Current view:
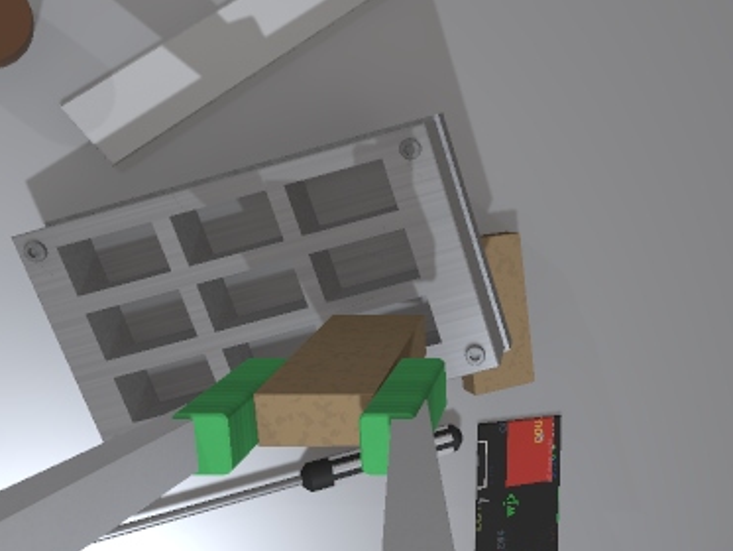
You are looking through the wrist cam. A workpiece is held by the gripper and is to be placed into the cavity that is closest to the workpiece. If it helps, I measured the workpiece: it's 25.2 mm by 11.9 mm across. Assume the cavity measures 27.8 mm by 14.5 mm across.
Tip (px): (380, 334)
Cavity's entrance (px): (387, 331)
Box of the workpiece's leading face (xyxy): [333, 314, 426, 354]
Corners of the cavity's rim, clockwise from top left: (332, 320), (426, 295), (442, 342), (349, 366)
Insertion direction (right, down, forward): [-0.01, -0.25, 0.97]
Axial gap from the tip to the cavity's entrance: 2.3 mm
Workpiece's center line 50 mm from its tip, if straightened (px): (327, 404)
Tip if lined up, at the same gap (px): (385, 333)
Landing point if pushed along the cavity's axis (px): (382, 332)

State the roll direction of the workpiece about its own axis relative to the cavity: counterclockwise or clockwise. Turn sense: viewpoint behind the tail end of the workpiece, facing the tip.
Clockwise

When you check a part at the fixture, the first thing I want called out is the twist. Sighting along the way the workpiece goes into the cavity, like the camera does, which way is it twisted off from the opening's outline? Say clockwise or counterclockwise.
clockwise

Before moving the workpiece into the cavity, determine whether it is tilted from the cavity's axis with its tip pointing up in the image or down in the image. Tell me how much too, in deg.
0 degrees

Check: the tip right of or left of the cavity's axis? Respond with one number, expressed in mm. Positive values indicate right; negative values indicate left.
-1.5
